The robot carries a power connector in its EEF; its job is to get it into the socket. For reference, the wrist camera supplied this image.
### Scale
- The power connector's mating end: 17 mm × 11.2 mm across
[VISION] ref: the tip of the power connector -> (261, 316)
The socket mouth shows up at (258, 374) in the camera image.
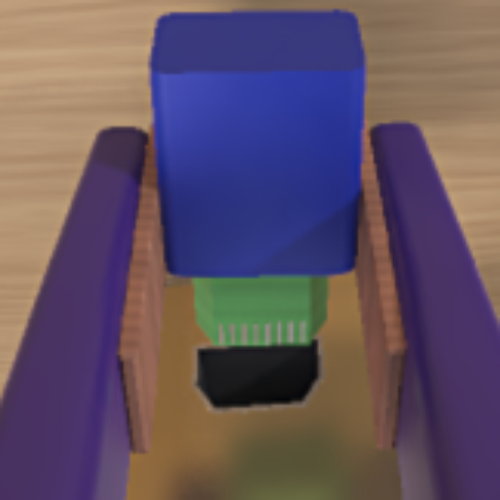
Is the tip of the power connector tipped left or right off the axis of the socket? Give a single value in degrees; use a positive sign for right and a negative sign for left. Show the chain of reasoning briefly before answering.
Tip at (261, 316)
30 mm back along its center line: (258, 120)
If it were straight, that would be at (233, 130)
The difference has a component of 26.2 px right
At about 8.82 px/mm, that's 26.2 / 8.82 = 3.0 mm
Its tail end leans asin(3.0 / 30) = 6° that way, so its tip points left
Final answer: -6

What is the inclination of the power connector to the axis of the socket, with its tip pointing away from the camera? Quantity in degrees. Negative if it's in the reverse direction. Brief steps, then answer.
If it were straight, the power connector would be seen about 45° from end-on
It's seen about 48° from end-on
Its tail end leans 48 - 45 = 3° farther from the camera, so its tip points closer to the camera
Final answer: -3

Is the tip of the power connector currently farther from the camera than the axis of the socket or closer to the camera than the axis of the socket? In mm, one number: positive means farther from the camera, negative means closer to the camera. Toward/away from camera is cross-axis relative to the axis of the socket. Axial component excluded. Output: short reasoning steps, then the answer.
Tip at (261, 316), socket at (258, 374)
Gap along the axis ≈ 16.0 mm
Pushed straight in, it lands at (273, 394)
Its miss has a component of 22.4 px closer to the camera
Scale that way ≈ 5.26 px/mm
Offset = 22.4 / 5.26 = 4.3 mm
Final answer: -4.3
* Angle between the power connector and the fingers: 90°
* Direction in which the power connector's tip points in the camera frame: [0.02, 0.86, 0.51]
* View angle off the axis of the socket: 42°
